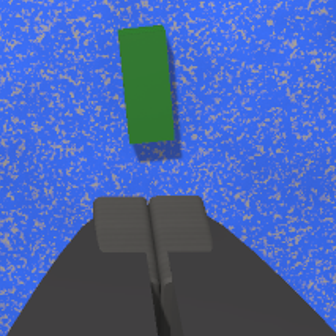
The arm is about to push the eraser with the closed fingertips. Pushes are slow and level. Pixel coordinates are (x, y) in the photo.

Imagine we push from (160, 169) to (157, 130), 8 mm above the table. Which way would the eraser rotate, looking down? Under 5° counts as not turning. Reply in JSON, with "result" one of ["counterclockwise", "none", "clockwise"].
{"result": "none"}
